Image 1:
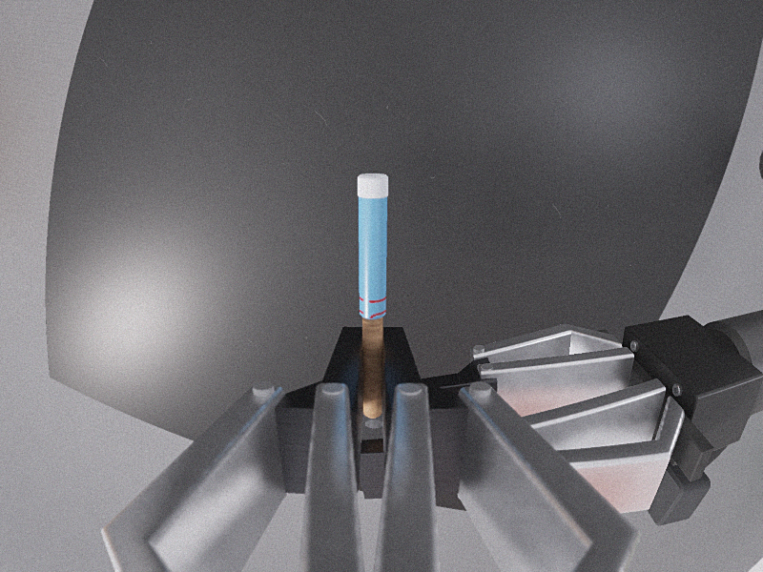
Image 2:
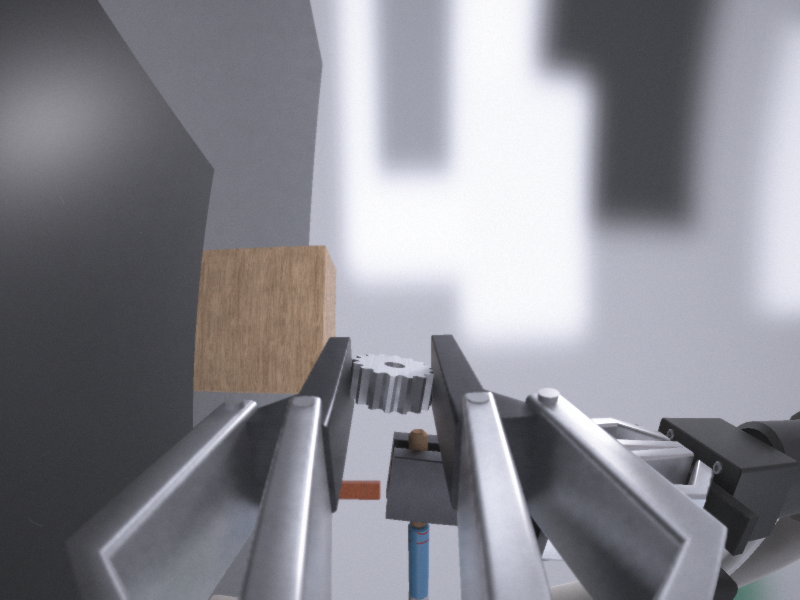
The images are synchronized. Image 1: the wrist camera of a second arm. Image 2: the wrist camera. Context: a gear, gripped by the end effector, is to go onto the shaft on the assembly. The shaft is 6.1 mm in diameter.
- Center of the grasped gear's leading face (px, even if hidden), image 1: (373, 423)
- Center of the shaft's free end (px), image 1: (372, 414)
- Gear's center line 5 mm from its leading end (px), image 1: (373, 435)
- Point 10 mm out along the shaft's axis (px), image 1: (372, 437)
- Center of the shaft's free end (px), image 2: (418, 430)
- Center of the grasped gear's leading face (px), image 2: (389, 398)
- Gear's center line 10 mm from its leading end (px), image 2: (394, 368)
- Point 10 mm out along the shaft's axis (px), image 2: (417, 401)
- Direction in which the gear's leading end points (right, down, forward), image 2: [-0.15, 0.98, 0.10]
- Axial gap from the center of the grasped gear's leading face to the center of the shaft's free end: 0.011 m
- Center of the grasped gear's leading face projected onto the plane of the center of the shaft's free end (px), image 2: (390, 432)
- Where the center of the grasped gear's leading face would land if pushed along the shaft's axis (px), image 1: (373, 399)

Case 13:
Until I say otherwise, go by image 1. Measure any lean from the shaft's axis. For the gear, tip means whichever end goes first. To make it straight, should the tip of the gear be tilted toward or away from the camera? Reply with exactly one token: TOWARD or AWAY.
TOWARD
